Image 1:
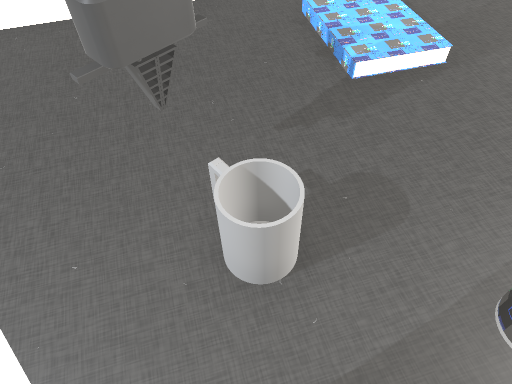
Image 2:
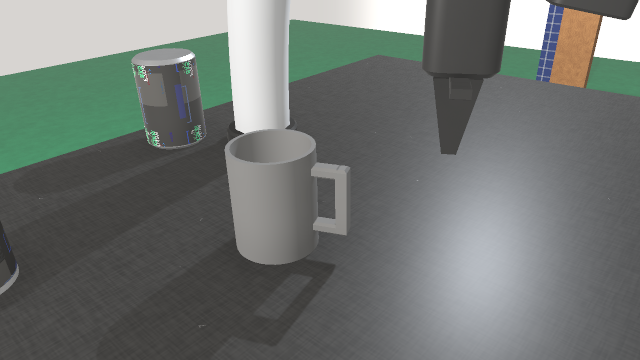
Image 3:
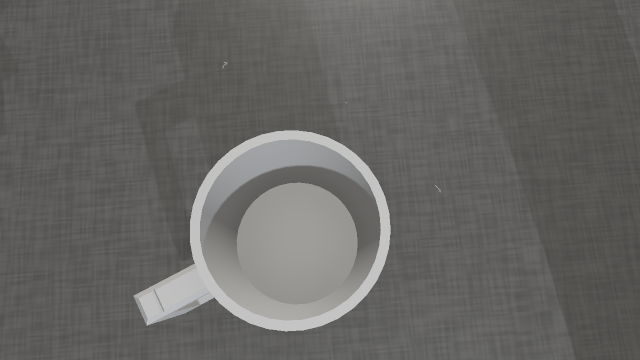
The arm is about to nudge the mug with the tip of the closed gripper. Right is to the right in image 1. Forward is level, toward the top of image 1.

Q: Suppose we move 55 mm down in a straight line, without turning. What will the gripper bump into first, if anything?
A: Nothing
